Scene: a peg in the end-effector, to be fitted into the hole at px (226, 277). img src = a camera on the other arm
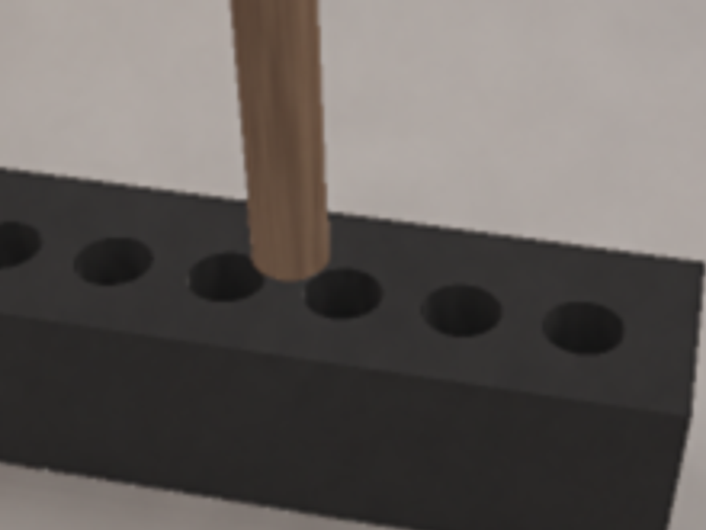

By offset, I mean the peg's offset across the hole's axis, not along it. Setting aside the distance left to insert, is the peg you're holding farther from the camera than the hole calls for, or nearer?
Nearer

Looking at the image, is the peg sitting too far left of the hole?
No
